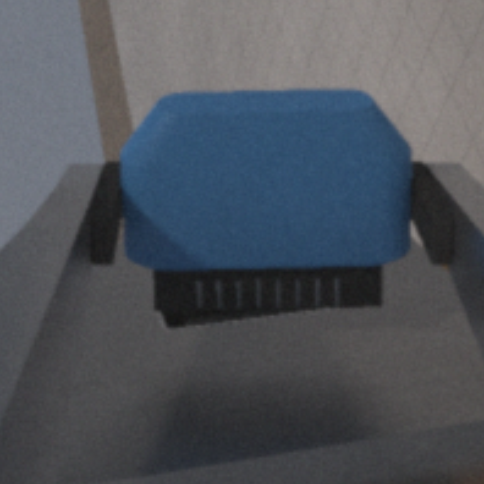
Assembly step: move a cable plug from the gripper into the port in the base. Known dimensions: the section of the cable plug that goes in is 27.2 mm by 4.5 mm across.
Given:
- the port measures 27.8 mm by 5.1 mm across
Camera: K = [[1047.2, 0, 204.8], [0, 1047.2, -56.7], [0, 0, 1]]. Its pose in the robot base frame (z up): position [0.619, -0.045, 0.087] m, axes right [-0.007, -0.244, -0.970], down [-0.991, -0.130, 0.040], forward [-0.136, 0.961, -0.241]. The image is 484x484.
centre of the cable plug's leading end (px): (267, 300)
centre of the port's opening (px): (266, 306)
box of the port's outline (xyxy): [159, 285, 371, 329]
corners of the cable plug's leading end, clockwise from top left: (156, 293), (376, 288), (382, 308), (154, 313)
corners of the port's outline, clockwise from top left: (159, 310), (356, 285), (371, 302), (167, 329)
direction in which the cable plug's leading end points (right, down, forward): [0.02, 0.98, 0.20]
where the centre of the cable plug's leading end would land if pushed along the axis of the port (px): (266, 350)
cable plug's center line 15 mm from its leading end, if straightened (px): (268, 183)
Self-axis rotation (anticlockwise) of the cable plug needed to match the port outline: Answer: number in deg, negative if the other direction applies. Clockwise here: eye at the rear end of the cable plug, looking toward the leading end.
14
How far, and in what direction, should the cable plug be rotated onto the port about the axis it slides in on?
14 degrees counterclockwise
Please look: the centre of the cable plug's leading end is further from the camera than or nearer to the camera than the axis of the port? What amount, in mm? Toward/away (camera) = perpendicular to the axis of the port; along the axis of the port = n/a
nearer, 11 mm
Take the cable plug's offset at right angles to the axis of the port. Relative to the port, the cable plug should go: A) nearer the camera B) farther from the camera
B
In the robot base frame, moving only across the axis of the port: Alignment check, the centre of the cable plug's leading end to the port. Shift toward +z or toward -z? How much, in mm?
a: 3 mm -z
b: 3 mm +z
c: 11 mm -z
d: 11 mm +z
a
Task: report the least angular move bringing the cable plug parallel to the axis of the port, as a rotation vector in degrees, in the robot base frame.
[0, 2, 2]
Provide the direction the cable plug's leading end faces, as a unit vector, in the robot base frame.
[-1.00, 0.06, -0.03]
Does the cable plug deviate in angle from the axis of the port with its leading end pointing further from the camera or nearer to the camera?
further
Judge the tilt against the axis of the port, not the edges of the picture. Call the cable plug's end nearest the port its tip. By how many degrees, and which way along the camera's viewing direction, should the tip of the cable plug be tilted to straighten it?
3° toward the camera
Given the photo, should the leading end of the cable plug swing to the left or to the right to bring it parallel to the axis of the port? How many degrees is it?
left, 1 degree
